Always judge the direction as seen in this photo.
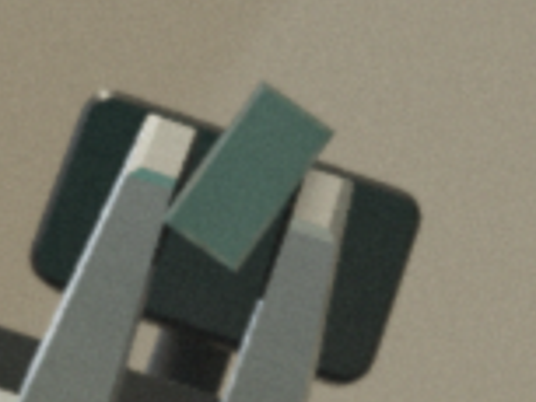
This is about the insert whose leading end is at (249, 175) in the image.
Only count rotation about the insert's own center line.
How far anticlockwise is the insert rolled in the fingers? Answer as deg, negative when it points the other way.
-17

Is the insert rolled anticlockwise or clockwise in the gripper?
clockwise
